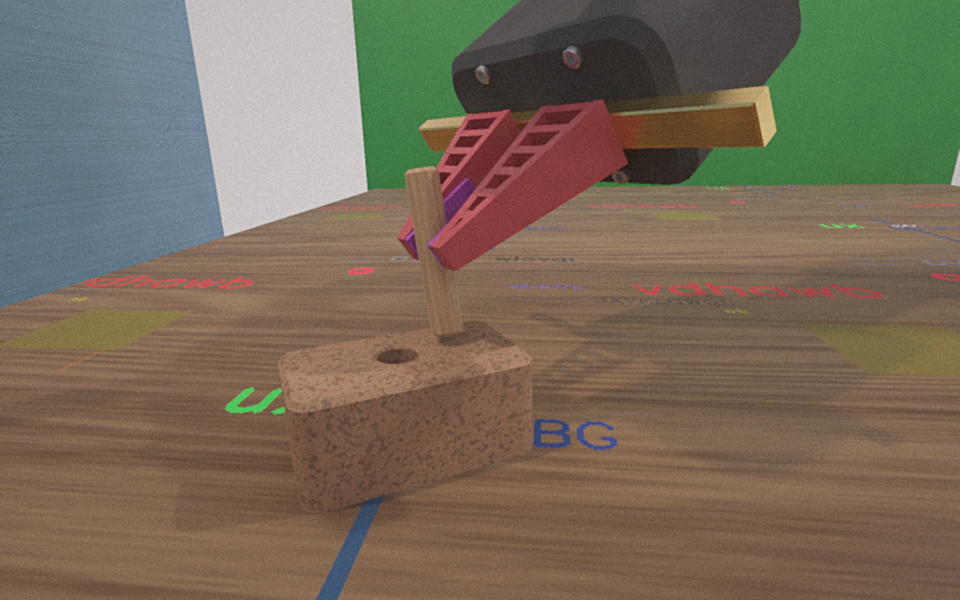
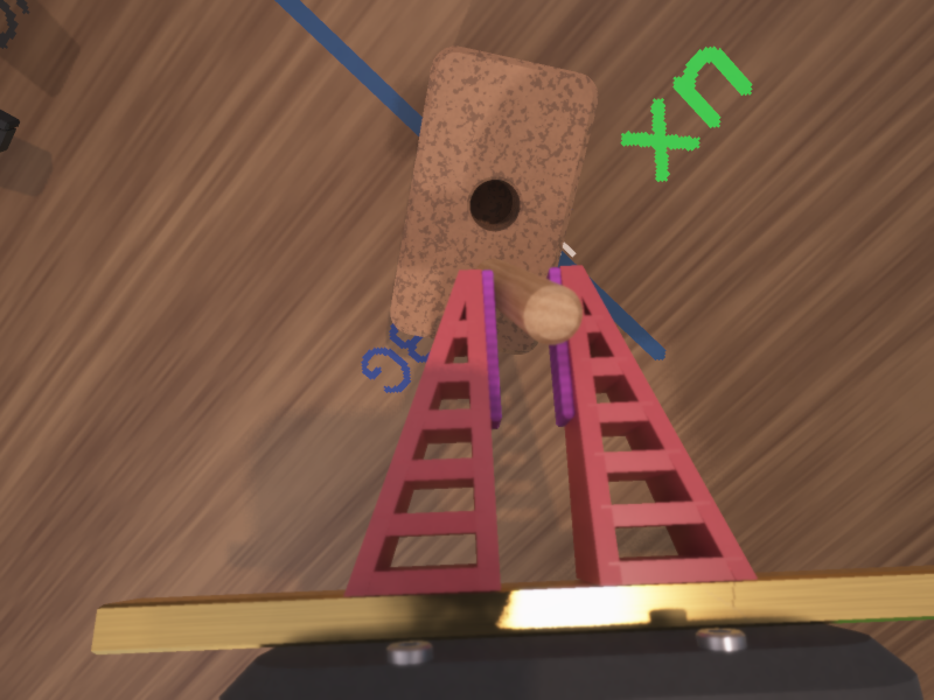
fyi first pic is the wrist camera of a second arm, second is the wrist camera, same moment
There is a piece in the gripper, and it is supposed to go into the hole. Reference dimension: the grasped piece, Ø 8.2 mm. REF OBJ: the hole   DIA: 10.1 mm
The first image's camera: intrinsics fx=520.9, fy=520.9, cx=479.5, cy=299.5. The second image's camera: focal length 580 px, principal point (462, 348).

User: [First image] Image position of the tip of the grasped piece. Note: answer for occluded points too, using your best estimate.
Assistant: (447, 333)

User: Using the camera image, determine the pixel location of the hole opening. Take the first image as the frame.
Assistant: (397, 354)

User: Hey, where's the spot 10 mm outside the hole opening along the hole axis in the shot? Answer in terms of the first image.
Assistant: (395, 315)

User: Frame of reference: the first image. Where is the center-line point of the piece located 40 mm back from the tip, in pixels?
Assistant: (421, 175)

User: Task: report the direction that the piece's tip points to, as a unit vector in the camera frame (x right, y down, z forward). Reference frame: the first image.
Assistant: [0.15, 0.97, 0.20]

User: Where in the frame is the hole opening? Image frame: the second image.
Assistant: (495, 205)

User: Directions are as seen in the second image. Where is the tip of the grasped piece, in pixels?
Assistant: (492, 278)

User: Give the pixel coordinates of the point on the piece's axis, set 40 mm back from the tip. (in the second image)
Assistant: (551, 314)

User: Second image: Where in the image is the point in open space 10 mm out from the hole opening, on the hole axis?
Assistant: (497, 208)

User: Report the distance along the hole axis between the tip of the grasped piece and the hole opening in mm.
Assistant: 2 mm

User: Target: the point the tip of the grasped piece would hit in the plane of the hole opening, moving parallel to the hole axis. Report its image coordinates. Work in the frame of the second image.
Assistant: (491, 276)

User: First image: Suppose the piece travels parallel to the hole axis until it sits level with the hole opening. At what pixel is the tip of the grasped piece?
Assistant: (448, 341)

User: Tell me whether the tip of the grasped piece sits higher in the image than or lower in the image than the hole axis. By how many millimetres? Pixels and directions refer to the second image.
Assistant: Lower, 14 mm

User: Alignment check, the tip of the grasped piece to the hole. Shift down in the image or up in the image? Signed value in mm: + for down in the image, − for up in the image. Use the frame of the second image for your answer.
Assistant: -14

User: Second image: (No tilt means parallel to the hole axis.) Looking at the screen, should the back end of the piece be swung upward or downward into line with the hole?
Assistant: downward

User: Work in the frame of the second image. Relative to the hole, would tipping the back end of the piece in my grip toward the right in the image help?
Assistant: No

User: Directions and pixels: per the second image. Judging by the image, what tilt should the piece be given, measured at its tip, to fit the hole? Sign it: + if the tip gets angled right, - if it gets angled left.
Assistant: 9.1°
